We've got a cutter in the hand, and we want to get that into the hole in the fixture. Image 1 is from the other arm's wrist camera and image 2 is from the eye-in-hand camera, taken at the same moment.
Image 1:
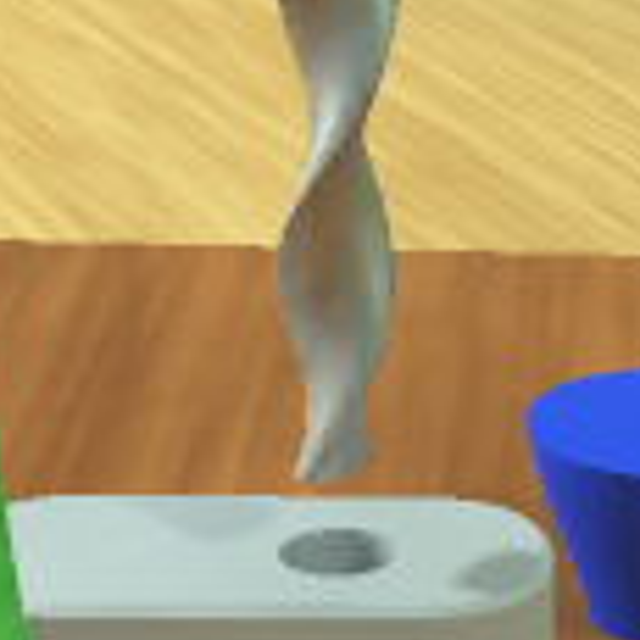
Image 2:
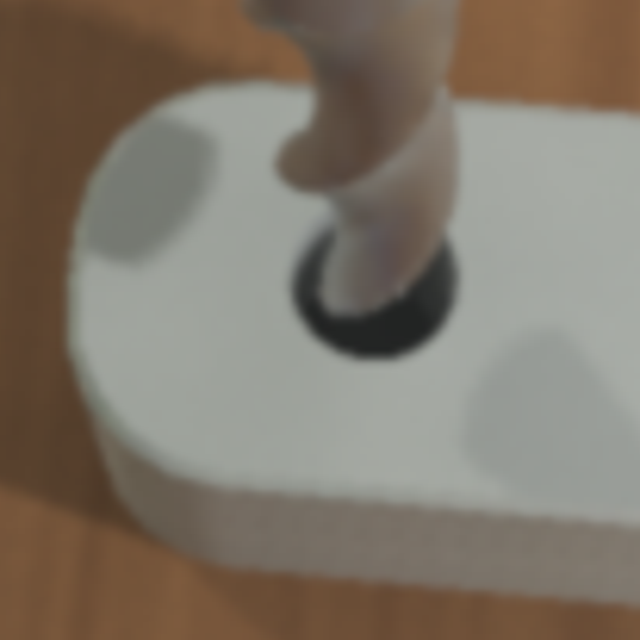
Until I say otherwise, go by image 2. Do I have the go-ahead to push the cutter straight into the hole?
No. Swing the cutter's back end 3.5 degrees right, pivoting on its bottom. Then slide it straight in.
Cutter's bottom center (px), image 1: x=333, y=464
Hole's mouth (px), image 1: x=338, y=552
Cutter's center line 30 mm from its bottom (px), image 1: x=336, y=134
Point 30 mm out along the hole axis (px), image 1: x=319, y=229
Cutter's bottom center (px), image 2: x=377, y=243
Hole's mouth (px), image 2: x=373, y=277
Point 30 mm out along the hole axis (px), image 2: x=390, y=143
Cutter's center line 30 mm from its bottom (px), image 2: x=359, y=87
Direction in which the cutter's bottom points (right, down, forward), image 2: [0.06, 0.39, 0.92]
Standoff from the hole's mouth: 8 mm
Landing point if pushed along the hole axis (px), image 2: x=373, y=277
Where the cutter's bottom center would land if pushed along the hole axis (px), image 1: x=338, y=552
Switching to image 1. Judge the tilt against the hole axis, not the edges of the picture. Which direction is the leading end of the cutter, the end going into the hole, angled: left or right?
left
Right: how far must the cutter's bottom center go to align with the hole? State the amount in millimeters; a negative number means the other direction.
0
